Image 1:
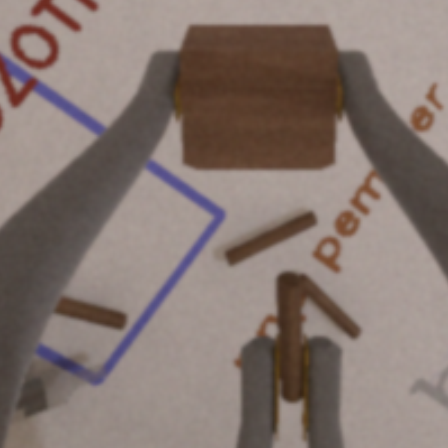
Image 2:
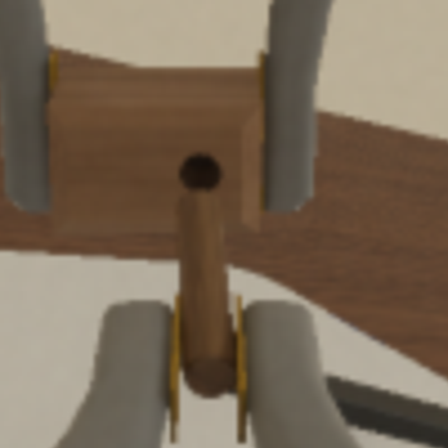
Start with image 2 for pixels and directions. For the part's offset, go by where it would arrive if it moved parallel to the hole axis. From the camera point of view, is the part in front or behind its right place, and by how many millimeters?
In front, 3 mm
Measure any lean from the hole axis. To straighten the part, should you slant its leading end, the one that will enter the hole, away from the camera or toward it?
away
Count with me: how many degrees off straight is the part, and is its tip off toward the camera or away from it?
11 degrees, toward the camera.
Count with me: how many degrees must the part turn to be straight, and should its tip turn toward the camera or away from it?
11 degrees, away from the camera.
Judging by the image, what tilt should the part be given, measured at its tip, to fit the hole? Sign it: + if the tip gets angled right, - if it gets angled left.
3°
